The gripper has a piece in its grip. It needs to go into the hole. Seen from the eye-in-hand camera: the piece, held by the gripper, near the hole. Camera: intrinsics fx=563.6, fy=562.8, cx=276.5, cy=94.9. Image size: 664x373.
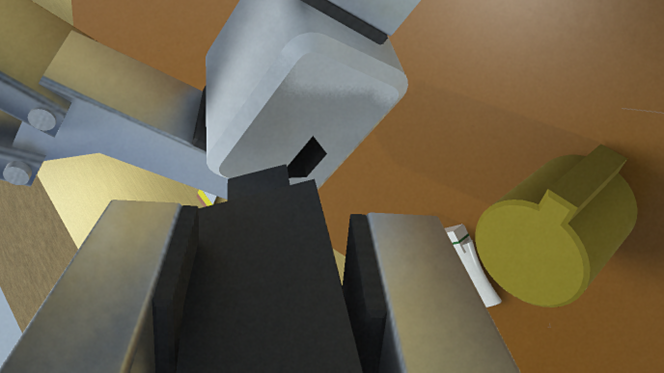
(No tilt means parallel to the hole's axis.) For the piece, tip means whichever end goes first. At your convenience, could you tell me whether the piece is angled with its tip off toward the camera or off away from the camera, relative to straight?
Away

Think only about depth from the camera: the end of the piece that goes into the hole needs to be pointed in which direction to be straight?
Toward the camera

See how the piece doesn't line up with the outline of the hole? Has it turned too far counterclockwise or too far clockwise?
clockwise

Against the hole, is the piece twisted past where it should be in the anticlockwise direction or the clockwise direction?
clockwise

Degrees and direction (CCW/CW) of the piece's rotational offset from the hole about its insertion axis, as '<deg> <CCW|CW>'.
46 CW

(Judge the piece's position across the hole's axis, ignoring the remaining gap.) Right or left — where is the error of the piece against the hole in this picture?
Left

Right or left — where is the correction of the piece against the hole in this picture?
Right

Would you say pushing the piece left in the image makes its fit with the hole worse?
Yes

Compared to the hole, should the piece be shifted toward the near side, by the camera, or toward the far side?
Toward the far side, 3 mm.
